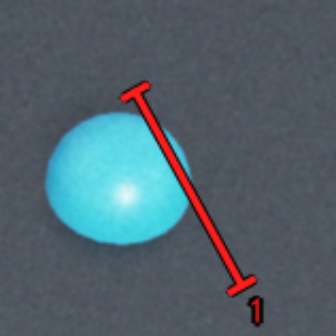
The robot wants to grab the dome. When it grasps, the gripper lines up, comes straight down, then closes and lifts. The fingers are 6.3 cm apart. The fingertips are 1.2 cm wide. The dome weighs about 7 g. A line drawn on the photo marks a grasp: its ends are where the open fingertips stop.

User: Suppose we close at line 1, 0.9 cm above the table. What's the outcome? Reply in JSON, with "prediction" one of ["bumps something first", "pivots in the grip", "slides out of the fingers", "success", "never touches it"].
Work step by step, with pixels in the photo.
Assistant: Open fingertips: [135, 91] and [241, 285]
Way in: clear.
The fingers overlap it by 0.8 cm from their tips.
They meet a corner or a slope.
That's too steep for friction to hold.
Answer: {"prediction": "slides out of the fingers"}
